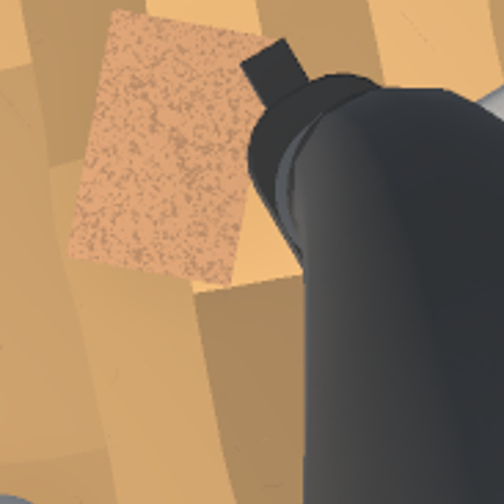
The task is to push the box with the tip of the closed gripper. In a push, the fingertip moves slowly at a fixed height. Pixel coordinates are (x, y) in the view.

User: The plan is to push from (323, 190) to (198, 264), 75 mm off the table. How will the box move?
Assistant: It slides, and turns clockwise by about 25° (seen from above).
